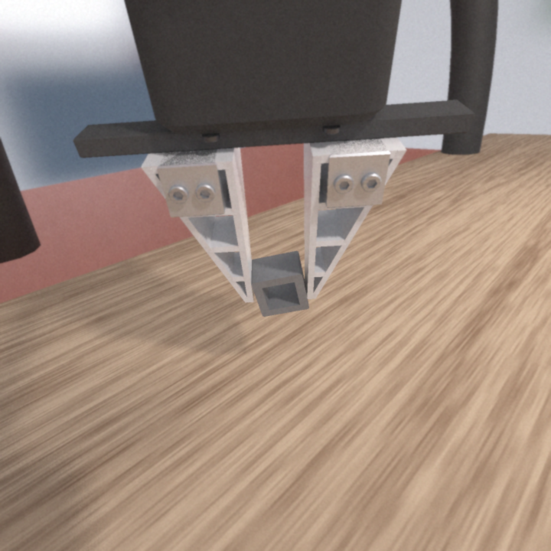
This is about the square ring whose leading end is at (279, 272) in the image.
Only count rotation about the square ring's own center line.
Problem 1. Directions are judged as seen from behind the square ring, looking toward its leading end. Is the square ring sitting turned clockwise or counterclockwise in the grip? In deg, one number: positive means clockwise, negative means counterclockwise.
-9

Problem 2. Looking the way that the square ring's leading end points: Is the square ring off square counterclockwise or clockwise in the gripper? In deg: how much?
counterclockwise, 9 degrees
